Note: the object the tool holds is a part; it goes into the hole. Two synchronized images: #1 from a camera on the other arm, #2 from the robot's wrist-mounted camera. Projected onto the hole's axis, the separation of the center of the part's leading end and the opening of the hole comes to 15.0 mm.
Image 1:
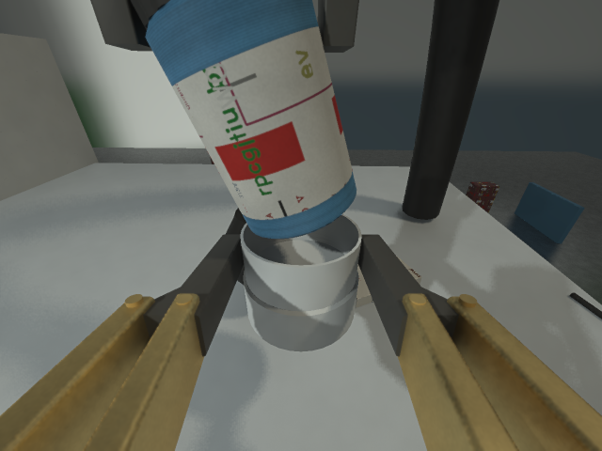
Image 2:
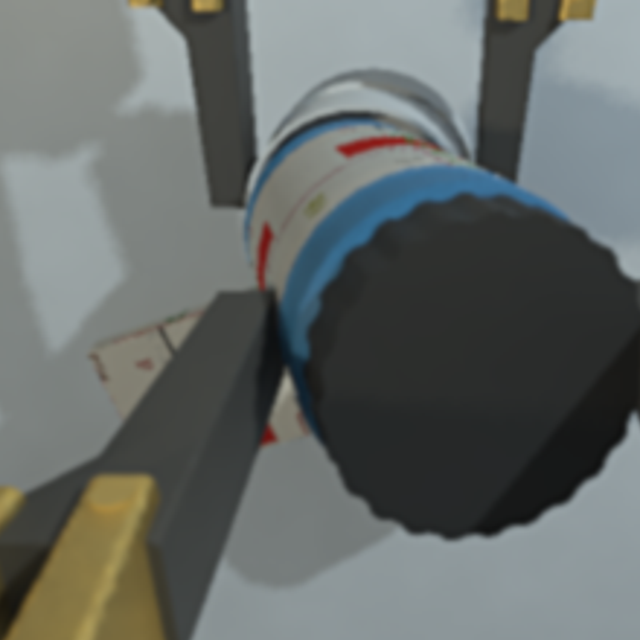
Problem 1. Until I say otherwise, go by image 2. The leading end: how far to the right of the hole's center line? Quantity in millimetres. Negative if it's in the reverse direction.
-1.2
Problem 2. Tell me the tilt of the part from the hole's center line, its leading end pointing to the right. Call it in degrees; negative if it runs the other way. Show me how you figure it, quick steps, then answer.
Leading end at x=352, y=226
50 mm back along its center line: x=414, y=295
If it were straight, that would be at x=324, y=319
The difference has a component of 79.6 px to the right
At about 5.53 px/mm, that's 79.6 / 5.53 = 14.4 mm
Its rear end leans asin(14.4 / 50) = 17° that way, so its leading end points to the left
Answer: -17
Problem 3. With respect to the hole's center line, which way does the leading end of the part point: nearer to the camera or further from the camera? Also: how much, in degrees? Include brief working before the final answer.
Leading end at x=352, y=226
50 mm back along its center line: x=414, y=295
If it were straight, that would be at x=324, y=319
The difference has a component of 40.8 px nearer to the camera
At about 5.01 px/mm, that's 40.8 / 5.01 = 8.1 mm
Its rear end leans asin(8.1 / 50) = 9° that way, so its leading end points further from the camera
Answer: 9° further
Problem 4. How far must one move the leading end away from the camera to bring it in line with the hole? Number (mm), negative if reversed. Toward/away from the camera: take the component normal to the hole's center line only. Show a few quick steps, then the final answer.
Image 2: leading end at x=352, y=226, hole at x=359, y=219
Image 1: leading end at x=301, y=205, hole at x=300, y=230
Let g be the gap along the axis, d the offset away from image 2's camera, and s the offset to the right in image 2
s ≈ -1.2 mm
In image 2 it looks 2.2 mm out along the axis: 0.34 g + 0.94 d + 0.01 s = 2.2
In image 1 it looks 11.4 mm out along the axis: 0.87 g + 0.48 d + 0.13 s = 11.4
Solving: g = 15.0 mm, d = -3.1 mm
Answer: 3.1
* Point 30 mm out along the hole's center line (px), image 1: x=300, y=171
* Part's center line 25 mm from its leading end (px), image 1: x=282, y=155
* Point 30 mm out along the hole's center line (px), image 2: x=347, y=263
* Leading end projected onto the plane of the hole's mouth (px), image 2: x=358, y=207
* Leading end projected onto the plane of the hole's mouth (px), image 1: x=301, y=233
